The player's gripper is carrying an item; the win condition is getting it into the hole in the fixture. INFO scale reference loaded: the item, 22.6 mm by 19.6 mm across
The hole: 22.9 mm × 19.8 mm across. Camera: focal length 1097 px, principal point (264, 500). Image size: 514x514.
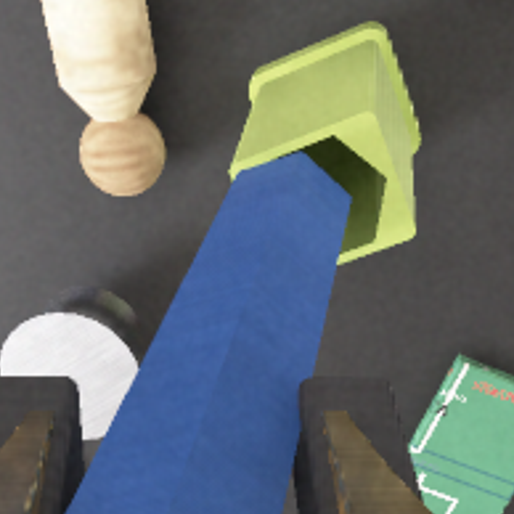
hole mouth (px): (323, 201)
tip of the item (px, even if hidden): (289, 214)
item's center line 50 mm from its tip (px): (244, 343)
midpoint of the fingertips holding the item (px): (189, 430)
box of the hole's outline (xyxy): [262, 138, 385, 261]
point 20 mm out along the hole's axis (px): (317, 247)
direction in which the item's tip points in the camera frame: [0.14, -0.56, 0.82]
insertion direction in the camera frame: [0.09, -0.58, 0.81]
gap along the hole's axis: 0.7 mm
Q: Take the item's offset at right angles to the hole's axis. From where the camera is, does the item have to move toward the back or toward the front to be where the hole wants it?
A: front
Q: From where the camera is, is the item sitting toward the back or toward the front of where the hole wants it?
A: back
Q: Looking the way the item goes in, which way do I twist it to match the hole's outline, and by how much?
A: Counterclockwise, 3°
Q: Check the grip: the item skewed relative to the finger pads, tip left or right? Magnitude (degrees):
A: right, 11°
